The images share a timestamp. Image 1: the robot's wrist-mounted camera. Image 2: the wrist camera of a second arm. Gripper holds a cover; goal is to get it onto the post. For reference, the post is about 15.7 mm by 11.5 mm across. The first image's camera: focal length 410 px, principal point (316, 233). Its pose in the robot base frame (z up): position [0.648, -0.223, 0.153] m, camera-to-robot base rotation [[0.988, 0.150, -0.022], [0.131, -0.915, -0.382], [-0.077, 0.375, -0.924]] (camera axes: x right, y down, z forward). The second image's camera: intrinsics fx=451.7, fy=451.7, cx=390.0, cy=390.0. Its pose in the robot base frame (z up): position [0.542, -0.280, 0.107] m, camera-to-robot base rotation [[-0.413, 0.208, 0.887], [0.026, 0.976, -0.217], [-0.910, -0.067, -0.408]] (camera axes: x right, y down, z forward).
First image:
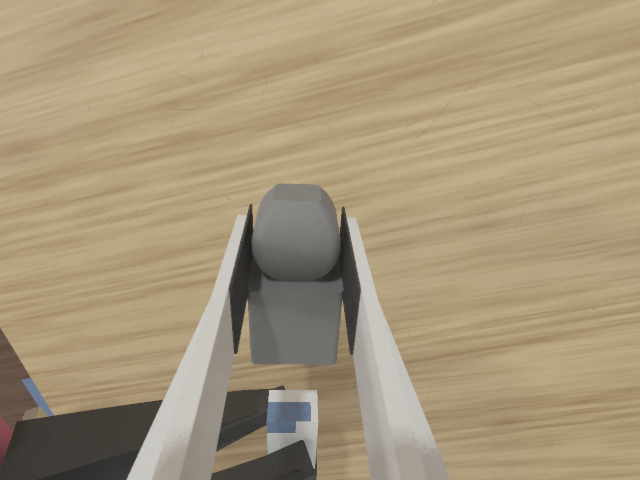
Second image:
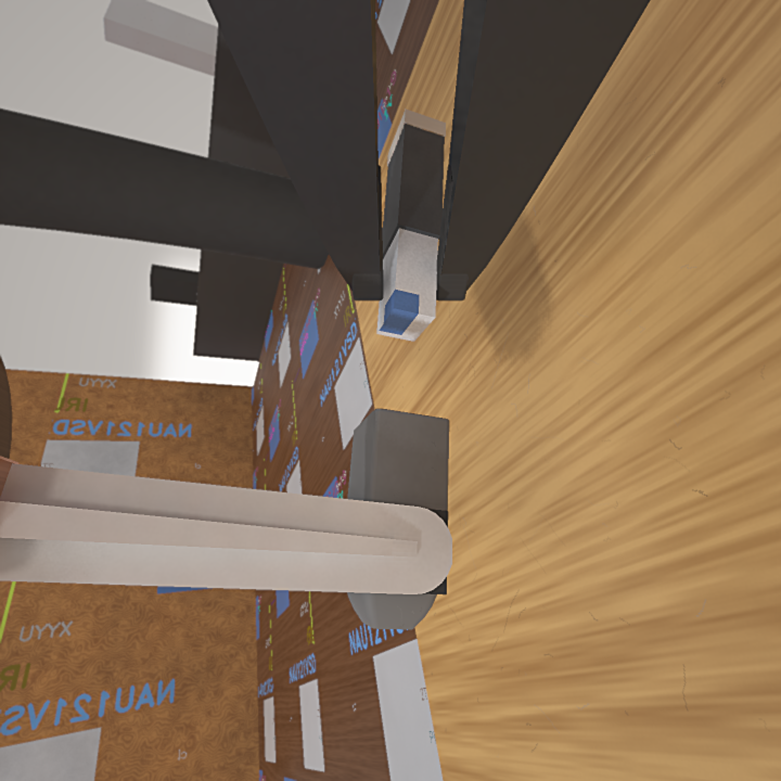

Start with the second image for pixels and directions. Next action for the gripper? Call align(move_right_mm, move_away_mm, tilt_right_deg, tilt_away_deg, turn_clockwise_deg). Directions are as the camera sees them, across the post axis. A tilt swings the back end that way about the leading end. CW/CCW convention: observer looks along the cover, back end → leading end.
align(0.0, 0.0, 0, 0, 0)

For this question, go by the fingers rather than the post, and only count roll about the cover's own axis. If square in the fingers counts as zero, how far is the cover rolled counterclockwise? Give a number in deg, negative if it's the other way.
0.0

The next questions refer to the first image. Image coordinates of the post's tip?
(292, 405)

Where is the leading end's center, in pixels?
(294, 339)

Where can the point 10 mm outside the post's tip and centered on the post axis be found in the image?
(293, 383)

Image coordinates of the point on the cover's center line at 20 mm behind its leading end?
(295, 282)

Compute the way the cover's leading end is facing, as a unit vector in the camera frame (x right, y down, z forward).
[-0.04, 0.87, 0.50]

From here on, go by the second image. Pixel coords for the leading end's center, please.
(398, 424)

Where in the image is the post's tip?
(404, 326)

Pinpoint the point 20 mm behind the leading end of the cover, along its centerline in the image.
(394, 505)

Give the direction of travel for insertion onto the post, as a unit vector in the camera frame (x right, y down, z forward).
[0.06, -0.94, 0.34]

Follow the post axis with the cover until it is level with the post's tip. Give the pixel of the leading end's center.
(404, 326)

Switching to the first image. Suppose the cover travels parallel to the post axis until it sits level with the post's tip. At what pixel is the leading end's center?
(292, 405)
